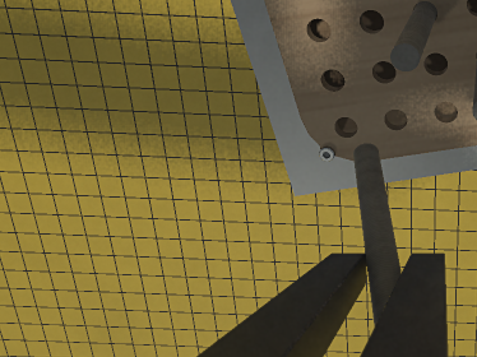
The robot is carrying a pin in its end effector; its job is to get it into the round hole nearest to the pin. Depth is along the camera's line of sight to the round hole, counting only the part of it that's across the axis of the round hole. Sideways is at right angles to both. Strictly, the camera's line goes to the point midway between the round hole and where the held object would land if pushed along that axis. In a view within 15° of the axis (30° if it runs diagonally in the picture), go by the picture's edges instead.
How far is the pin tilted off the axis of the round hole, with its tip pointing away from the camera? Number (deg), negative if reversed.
-2

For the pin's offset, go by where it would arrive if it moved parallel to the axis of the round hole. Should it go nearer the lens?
No

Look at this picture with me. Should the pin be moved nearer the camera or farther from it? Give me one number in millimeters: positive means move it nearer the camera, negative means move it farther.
-1.3 mm

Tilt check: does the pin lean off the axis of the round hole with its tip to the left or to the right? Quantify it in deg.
left, 18 degrees

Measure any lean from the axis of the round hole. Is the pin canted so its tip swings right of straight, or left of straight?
Left
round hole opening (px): (395, 119)
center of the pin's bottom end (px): (366, 153)
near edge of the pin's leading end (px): (370, 143)
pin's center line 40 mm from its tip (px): (383, 262)
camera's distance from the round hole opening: 19.0 cm
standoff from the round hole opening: 28.3 mm
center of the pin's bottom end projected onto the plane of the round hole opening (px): (384, 111)
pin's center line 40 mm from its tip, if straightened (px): (326, 243)
